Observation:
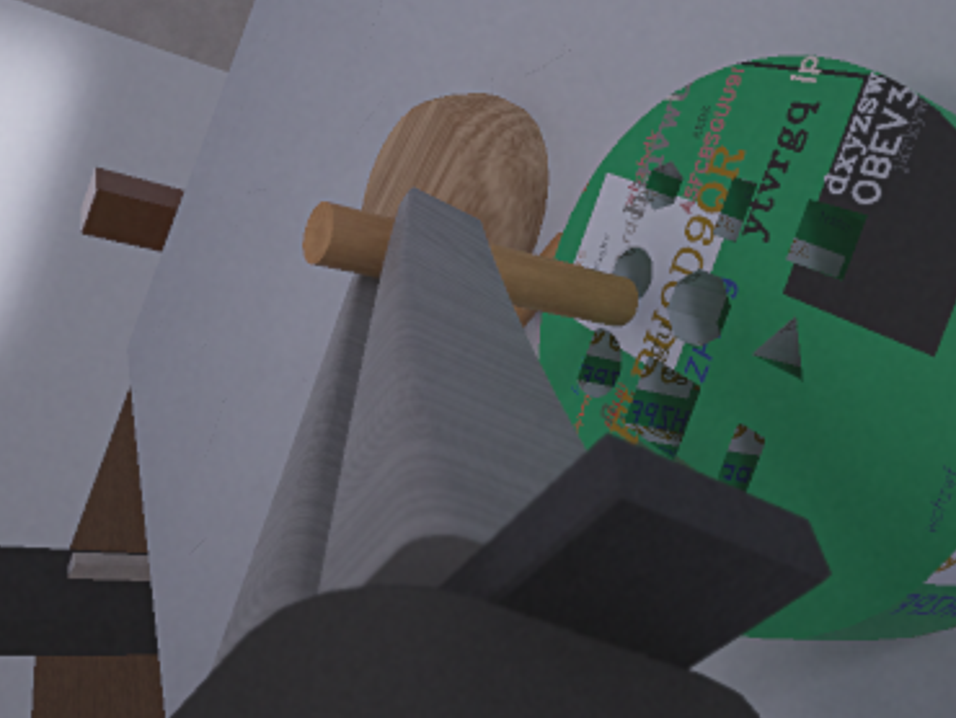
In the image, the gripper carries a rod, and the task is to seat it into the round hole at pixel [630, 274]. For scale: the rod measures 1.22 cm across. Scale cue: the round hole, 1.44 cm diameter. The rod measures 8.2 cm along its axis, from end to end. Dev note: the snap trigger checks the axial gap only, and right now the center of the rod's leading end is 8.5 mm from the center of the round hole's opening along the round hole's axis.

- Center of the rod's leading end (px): [619, 301]
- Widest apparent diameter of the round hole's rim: 56 px
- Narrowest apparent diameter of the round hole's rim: 39 px
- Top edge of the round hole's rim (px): [636, 247]
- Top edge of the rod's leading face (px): [624, 277]
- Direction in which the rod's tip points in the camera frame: [0.81, 0.25, 0.53]
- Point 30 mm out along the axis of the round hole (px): [538, 247]
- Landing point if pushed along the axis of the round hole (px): [644, 308]
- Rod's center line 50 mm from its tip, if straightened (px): [446, 255]
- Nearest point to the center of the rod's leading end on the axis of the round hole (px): [605, 267]
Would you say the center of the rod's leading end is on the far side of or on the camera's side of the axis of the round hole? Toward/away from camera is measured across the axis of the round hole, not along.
Camera's side
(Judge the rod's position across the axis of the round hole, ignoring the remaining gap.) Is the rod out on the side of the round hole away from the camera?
No
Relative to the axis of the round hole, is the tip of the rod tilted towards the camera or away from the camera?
Away
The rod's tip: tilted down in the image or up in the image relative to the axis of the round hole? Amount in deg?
Up, 1°
